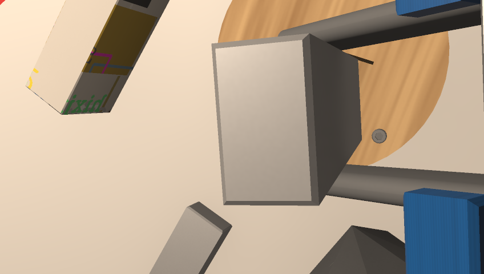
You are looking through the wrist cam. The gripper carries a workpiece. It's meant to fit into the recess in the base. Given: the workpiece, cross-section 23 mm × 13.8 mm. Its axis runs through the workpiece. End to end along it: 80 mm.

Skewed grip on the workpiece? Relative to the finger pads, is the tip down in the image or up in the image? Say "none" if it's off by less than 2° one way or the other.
up

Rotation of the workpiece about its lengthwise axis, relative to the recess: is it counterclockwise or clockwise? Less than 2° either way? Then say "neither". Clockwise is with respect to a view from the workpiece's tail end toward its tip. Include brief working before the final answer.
Across its tip, its midline runs from [334, 64] to [337, 137]
Matched to the recess, that would run from [348, 66] to [323, 135]
So it's rolled about 23° counterclockwise
Final answer: counterclockwise

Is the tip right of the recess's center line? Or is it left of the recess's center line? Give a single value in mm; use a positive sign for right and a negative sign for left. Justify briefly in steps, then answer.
Tip at [336, 101], recess at [343, 86]
Gap along the axis ≈ 37.4 mm
Pushed straight in, it lands at [352, 100]
Its miss has a component of 9.9 px right
Scale that way ≈ 2.78 px/mm
Offset = 9.9 / 2.78 = 3.6 mm
Final answer: 3.6

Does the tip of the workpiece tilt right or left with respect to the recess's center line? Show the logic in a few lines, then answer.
Tip at [336, 101]
50 mm back along its center line: [304, 111]
If it were straight, that would be at [294, 103]
The difference has a component of 9.8 px right
At about 5.02 px/mm, that's 9.8 / 5.02 = 2.0 mm
Its tail end leans asin(2.0 / 50) = 2° that way, so its tip points left
Final answer: left

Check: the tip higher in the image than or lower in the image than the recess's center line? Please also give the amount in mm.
lower, 5.0 mm

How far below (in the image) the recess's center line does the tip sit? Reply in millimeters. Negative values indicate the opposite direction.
5.0

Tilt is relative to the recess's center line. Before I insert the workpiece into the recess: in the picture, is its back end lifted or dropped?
Dropped

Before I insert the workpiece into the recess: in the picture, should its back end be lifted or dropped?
Lifted
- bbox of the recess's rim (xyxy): [313, 49, 373, 124]
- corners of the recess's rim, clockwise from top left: [335, 49], [373, 61], [350, 124], [313, 110]
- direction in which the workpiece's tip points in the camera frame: [0.31, -0.11, 0.95]
